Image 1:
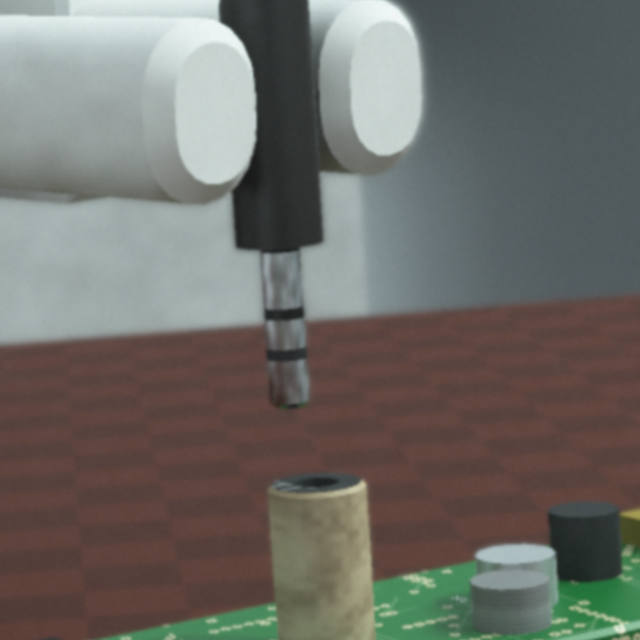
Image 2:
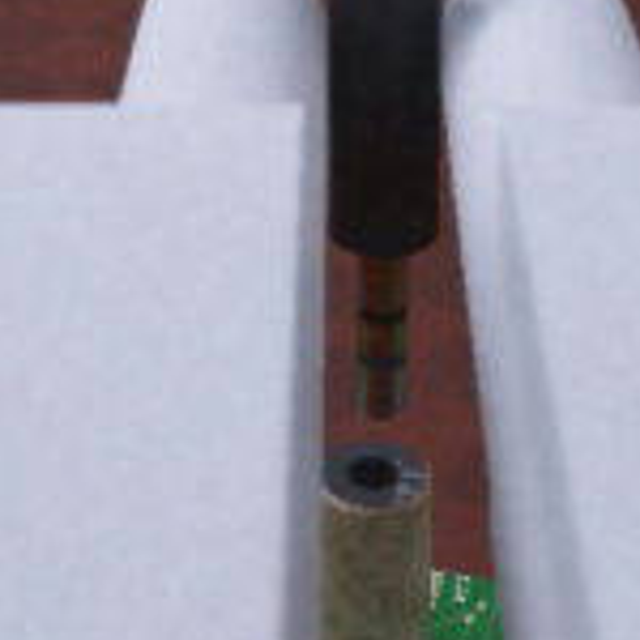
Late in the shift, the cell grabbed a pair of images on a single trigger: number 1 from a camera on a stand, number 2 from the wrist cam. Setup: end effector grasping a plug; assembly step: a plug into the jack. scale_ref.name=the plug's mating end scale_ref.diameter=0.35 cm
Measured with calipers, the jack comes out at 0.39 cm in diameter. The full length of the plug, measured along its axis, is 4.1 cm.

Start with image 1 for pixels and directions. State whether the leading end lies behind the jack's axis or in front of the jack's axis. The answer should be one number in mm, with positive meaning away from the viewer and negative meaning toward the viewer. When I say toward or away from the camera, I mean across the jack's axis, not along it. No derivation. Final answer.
1.1
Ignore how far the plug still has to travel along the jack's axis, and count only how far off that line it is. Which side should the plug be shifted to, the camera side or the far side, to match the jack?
The camera side, 1.1 mm.
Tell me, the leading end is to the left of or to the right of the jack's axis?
Left
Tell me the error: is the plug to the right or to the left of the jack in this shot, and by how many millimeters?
To the left, 1.8 millimeters
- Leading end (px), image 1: [290, 406]
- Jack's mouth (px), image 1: [316, 483]
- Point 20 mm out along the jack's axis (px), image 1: [301, 251]
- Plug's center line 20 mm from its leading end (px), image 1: [274, 174]
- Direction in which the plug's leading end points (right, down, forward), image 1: [0.08, 0.99, 0.14]
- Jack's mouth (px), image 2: [373, 473]
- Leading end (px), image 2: [382, 410]
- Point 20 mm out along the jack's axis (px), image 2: [374, 223]
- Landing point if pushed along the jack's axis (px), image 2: [381, 491]
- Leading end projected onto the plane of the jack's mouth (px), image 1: [295, 481]
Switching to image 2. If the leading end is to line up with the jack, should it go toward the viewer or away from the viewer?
Away
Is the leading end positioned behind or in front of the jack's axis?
In front
